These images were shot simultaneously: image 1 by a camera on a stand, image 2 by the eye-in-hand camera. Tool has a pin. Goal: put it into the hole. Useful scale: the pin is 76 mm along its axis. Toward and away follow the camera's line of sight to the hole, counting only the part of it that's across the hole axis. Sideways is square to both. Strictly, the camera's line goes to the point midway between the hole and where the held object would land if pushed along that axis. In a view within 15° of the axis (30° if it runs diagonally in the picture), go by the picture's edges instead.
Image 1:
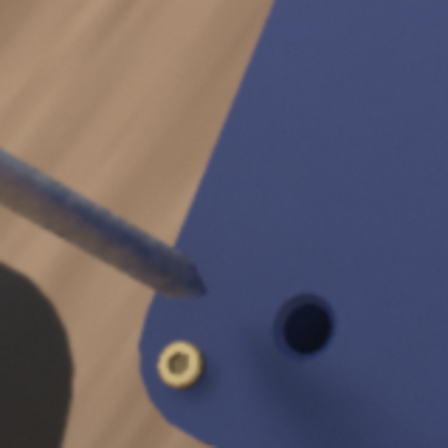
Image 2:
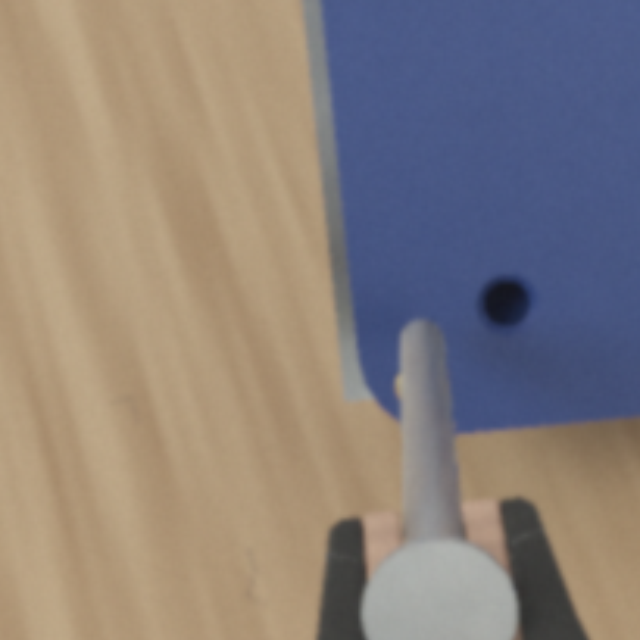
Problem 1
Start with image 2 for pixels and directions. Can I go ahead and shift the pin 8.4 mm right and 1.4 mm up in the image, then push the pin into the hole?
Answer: Yes. It's already straight, so go ahead.
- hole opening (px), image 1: [304, 327]
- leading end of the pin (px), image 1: [204, 292]
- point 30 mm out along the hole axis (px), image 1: [164, 245]
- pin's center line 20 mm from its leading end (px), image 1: [104, 235]
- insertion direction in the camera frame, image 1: [0.33, 0.19, 0.93]
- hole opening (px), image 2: [507, 305]
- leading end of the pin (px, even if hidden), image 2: [421, 327]
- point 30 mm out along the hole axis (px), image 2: [535, 379]
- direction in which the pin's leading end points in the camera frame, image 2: [0.05, -0.30, 0.95]
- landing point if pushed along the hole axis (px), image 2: [420, 318]
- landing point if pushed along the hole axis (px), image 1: [220, 301]
